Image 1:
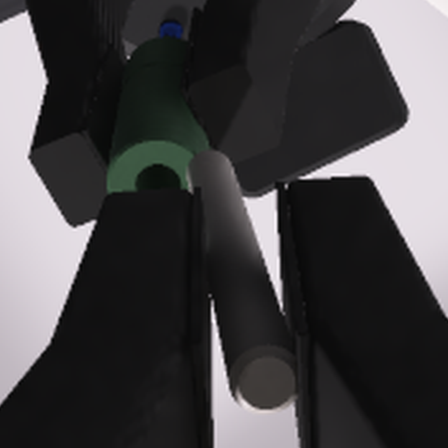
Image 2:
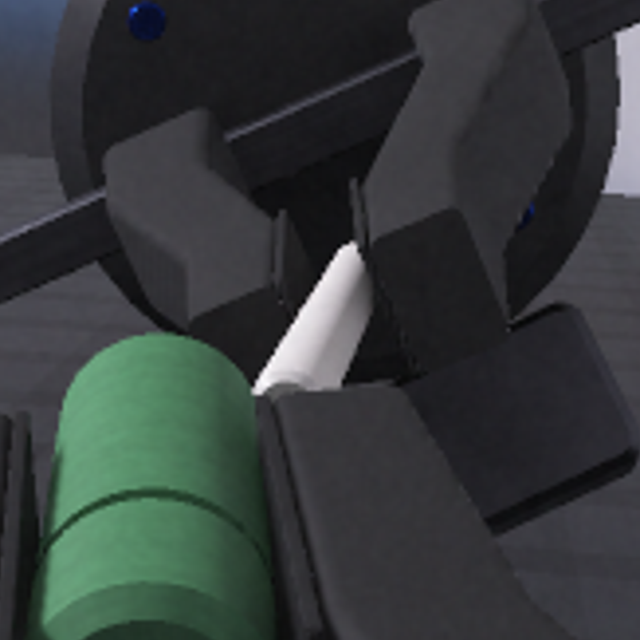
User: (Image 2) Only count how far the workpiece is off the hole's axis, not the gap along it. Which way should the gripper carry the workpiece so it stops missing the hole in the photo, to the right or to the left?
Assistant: It should carry it to the left.

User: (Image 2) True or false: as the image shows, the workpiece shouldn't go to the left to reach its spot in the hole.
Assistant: False

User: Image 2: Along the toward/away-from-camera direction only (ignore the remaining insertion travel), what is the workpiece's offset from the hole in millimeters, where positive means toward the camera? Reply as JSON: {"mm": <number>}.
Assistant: {"mm": -2.3}

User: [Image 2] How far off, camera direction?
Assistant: 2.3 mm too far from the camera.

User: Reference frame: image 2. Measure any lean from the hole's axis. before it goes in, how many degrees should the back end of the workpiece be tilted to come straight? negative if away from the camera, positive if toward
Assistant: +9°

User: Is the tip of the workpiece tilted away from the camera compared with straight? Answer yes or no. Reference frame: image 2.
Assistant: no

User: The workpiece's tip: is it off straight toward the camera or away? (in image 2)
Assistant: Toward, by 9°.

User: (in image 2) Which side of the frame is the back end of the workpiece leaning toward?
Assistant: Right

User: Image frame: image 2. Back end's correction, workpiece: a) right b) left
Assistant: b

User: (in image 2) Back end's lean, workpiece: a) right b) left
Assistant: a
